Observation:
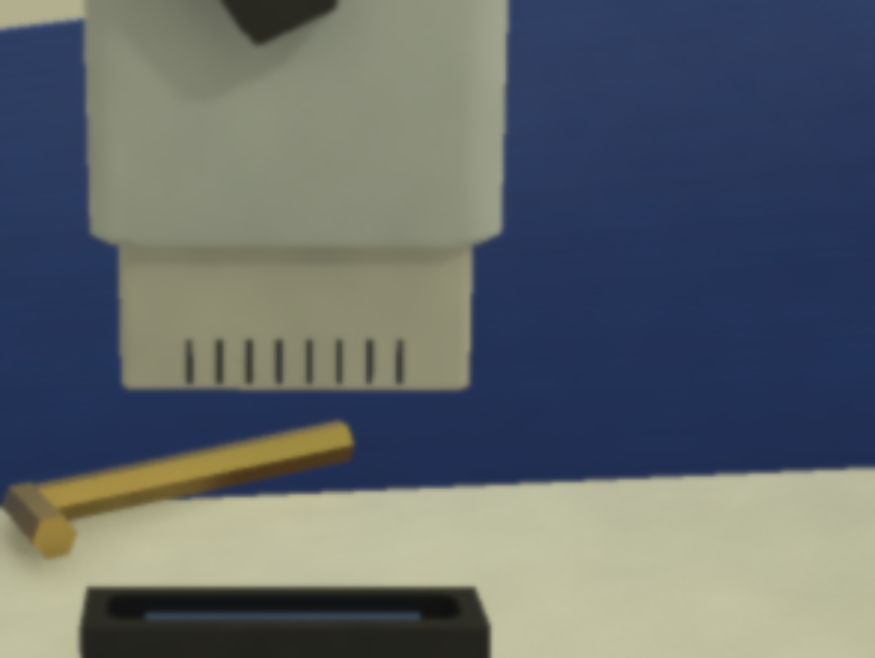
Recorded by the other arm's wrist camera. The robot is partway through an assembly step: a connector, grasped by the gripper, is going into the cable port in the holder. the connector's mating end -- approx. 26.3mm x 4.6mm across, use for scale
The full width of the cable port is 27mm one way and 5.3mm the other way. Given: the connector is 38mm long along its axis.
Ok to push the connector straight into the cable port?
Not yet. Twist the connector 3° counterclockwise, as seen from its rear end. Move the connector 0.7 mm left and 4.1 mm toward the camera. Then push it straight in.
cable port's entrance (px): [283, 606]
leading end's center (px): [294, 382]
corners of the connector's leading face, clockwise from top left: [126, 373], [465, 374], [469, 390], [120, 389]
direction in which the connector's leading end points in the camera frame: [0.01, 0.96, 0.27]
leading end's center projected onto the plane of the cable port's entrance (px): [292, 588]
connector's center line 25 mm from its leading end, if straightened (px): [298, 51]
